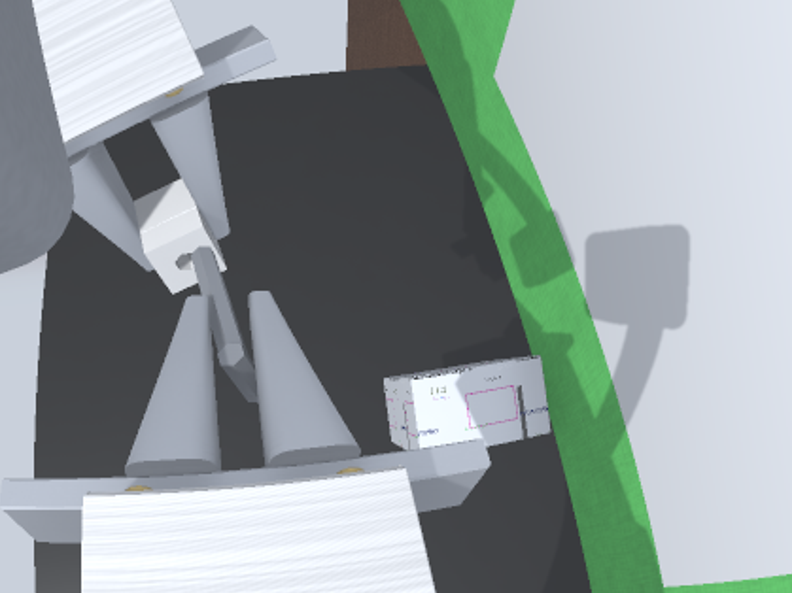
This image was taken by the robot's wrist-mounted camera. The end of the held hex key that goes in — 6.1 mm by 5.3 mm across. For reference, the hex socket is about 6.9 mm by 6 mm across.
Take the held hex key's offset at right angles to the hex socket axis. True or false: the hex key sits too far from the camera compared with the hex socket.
False
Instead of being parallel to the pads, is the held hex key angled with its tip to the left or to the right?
Left
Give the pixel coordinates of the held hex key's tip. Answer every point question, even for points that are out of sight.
[202, 254]
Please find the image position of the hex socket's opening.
[186, 261]
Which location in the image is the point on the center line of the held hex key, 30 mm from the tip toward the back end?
[229, 342]
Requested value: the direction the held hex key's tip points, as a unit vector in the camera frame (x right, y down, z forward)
[-0.30, -0.62, 0.73]
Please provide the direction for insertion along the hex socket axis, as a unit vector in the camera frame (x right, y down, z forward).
[-0.31, -0.64, 0.70]
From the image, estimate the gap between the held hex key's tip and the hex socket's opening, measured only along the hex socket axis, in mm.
10 mm
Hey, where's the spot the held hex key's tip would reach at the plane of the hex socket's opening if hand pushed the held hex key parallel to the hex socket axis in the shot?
[194, 228]
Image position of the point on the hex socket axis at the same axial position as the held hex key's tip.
[194, 288]
